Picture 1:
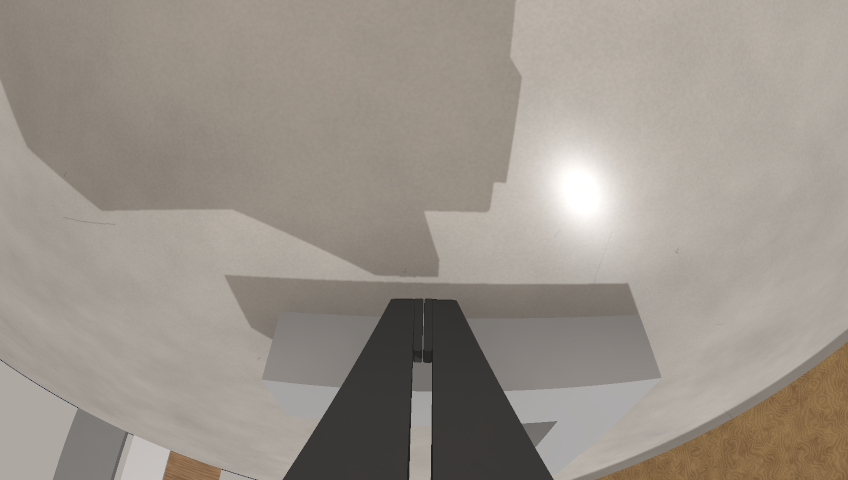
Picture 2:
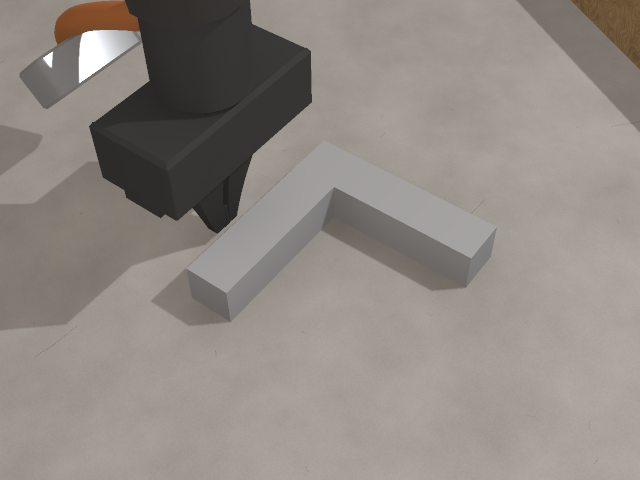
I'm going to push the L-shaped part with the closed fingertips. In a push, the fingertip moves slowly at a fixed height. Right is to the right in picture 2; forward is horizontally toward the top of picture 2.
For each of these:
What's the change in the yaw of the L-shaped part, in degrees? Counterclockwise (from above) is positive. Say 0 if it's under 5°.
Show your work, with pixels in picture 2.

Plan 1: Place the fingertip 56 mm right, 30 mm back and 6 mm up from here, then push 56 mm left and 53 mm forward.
Center of mass: (336, 224)
Path: (323, 256) to (223, 185)
Looking along the push, its line passes 23 mm left of the center of mass.
Pushing on the left turns it clockwise.
Answer: -21
